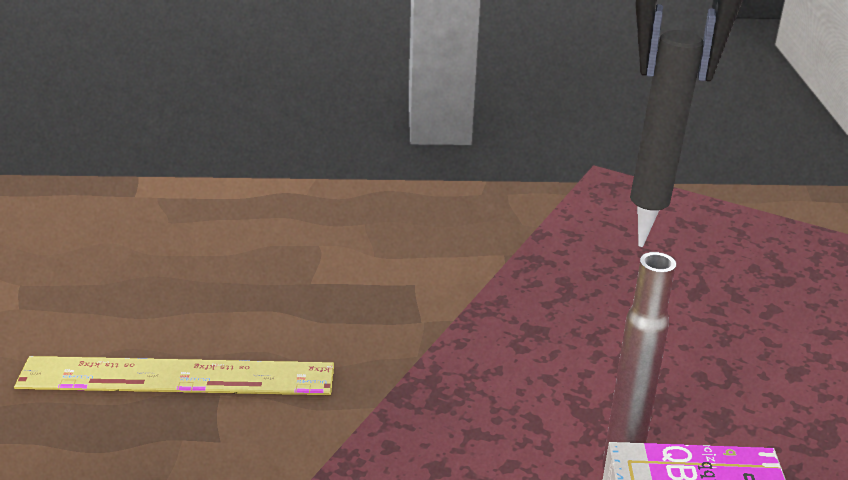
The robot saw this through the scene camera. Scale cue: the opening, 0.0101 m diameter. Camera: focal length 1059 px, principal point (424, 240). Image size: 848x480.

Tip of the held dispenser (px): (640, 245)
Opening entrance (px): (658, 261)
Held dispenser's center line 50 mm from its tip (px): (664, 126)
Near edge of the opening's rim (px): (656, 269)
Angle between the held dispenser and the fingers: 3.0°
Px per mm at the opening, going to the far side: 1.4
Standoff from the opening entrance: 1.6 mm
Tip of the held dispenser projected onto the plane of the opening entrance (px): (640, 249)
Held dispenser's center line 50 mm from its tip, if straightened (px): (660, 127)
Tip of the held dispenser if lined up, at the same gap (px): (658, 258)
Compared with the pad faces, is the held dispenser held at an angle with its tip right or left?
Left
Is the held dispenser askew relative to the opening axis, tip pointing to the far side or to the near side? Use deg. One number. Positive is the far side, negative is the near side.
-1.1
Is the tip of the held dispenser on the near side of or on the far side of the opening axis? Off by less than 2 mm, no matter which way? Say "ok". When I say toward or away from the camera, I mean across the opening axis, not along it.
Far side
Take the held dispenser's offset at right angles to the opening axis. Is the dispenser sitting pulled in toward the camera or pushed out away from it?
Pushed out away from the camera, 7.0 mm.
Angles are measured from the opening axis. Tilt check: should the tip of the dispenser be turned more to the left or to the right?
right
